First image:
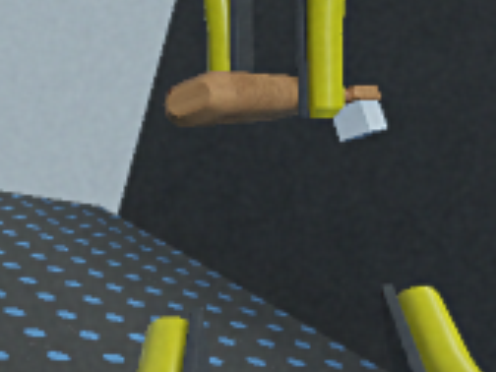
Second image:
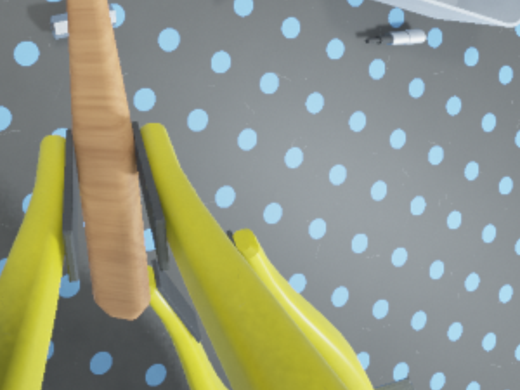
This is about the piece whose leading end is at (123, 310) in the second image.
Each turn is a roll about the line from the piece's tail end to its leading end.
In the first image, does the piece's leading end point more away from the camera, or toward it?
Toward

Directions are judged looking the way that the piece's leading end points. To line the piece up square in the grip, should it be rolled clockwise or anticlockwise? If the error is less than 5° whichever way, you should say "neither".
Anticlockwise

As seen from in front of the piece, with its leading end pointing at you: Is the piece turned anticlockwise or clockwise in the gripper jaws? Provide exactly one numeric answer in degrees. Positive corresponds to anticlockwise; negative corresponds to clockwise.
18
